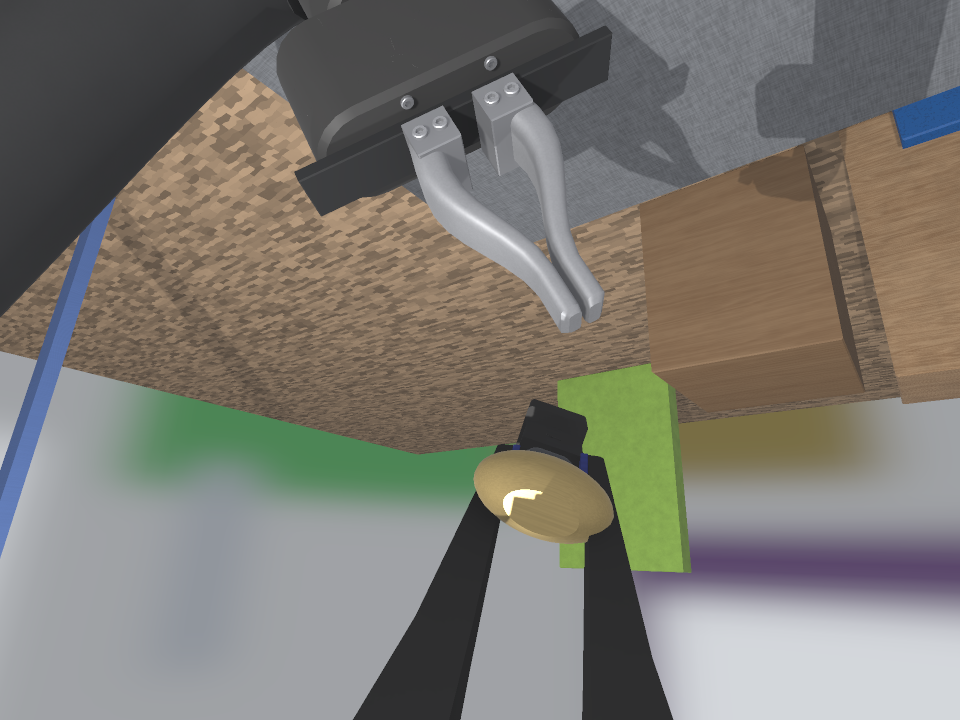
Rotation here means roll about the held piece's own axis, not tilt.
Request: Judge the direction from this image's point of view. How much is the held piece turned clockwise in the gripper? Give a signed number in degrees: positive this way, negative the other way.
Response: 12.7
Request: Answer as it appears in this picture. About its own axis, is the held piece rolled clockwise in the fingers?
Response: yes
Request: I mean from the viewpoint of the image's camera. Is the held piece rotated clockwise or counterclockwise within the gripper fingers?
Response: clockwise
